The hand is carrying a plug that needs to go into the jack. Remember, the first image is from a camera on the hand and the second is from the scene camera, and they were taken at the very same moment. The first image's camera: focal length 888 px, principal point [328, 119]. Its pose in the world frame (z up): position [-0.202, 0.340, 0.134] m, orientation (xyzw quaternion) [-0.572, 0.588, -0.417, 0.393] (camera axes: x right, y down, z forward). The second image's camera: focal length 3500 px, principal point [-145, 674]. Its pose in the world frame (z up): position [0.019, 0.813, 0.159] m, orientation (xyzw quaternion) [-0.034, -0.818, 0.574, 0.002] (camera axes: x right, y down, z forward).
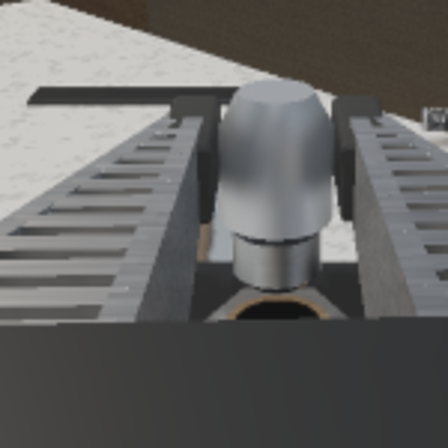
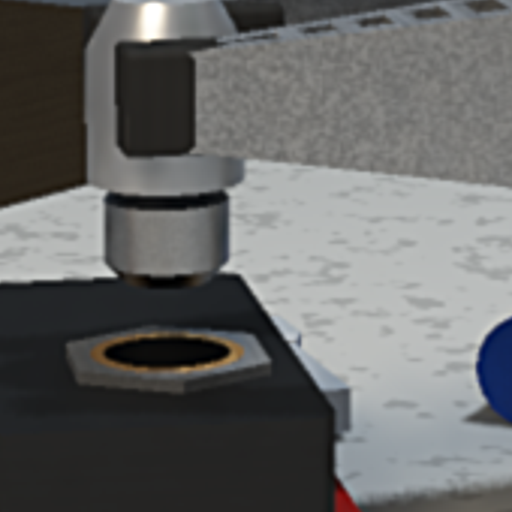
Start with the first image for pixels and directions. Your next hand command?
It's lined up and straight, so guide it straight in.
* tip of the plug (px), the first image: [277, 277]
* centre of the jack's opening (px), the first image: [277, 323]
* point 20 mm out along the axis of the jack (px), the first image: [277, 234]
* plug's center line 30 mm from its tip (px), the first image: [276, 135]
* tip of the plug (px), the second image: [166, 278]
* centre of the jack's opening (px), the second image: [166, 352]
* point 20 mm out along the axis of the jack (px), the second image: [166, 211]
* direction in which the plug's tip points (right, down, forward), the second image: [0.04, 0.94, 0.34]
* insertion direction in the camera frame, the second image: [0.04, 0.94, 0.34]
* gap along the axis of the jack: 10.5 mm
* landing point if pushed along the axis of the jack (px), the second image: [167, 352]
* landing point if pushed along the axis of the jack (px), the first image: [277, 323]
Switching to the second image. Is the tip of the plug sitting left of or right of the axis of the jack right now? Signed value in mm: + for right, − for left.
0.0
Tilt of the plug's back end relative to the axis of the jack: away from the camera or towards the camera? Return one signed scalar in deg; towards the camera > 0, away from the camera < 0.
0
